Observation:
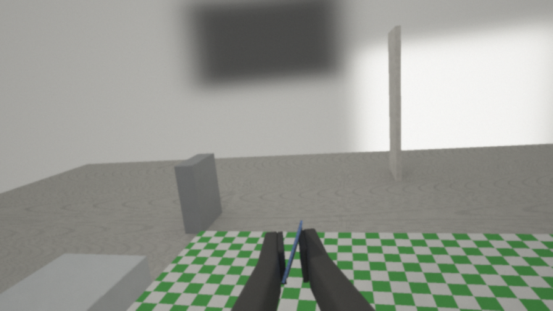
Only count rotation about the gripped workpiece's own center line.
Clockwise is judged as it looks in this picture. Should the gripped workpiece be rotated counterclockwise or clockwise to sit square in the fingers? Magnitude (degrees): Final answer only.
counterclockwise, 23°
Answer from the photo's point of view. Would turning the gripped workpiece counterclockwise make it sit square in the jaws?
yes
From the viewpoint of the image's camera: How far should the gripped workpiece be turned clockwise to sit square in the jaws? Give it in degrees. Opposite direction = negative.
-23
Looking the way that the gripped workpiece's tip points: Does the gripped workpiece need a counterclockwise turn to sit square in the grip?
yes
